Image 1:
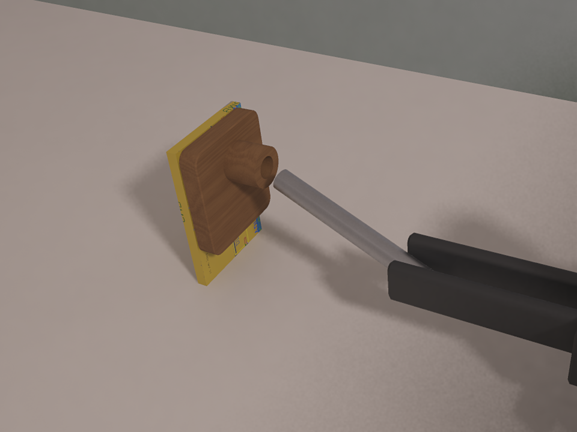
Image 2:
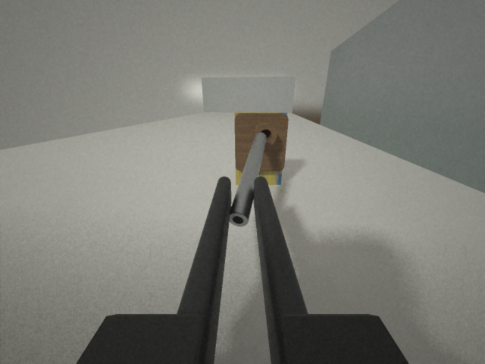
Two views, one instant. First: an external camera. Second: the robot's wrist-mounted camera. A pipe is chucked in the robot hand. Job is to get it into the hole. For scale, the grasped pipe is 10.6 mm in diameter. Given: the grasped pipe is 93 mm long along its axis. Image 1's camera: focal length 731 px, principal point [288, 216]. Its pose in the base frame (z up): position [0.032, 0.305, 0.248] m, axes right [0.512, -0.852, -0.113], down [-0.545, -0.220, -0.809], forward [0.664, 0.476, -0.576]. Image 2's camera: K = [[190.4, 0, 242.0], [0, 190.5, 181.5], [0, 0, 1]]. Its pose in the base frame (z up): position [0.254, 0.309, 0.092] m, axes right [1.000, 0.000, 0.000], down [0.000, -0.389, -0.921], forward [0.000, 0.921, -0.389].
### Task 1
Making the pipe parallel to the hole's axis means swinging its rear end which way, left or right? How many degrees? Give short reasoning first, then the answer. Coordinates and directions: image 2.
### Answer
Tip at [260, 138]
50 mm back along its center line: [251, 170]
If it were straight, that would be at [267, 152]
The difference has a component of 14.9 px left
At about 1.53 px/mm, that's 14.9 / 1.53 = 9.7 mm
Its rear end leans asin(9.7 / 50) = 11° that way, so its tip points right
Answer: right, 11 degrees
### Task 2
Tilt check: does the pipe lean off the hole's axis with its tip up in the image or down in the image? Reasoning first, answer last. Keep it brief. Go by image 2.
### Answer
Tip at [260, 138]
50 mm back along its center line: [251, 170]
If it were straight, that would be at [267, 152]
The difference has a component of 19.9 px down in the image
At about 1.48 px/mm, that's 19.9 / 1.48 = 13.4 mm
Its rear end leans asin(13.4 / 50) = 16° that way, so its tip points up in the image
Answer: up
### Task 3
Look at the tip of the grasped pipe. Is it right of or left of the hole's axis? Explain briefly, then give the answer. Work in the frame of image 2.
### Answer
Tip at [260, 138], hole at [265, 135]
Gap along the axis ≈ 11.3 mm
Pushed straight in, it lands at [259, 136]
Its miss has a component of 6.1 px left
Scale that way ≈ 1.08 px/mm
Offset = 6.1 / 1.08 = 5.6 mm
Answer: left
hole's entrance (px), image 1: [266, 167]
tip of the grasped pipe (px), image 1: [280, 178]
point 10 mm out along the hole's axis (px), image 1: [284, 171]
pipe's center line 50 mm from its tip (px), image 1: [362, 236]
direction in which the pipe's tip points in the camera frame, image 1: [-0.73, -0.53, 0.42]
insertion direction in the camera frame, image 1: [-0.85, -0.22, 0.48]
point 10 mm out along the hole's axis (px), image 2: [266, 137]
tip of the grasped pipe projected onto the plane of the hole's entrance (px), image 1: [260, 174]
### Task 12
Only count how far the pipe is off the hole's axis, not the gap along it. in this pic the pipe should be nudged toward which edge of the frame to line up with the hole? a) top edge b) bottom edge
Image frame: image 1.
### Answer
a
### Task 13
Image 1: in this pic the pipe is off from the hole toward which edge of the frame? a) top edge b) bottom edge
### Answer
b
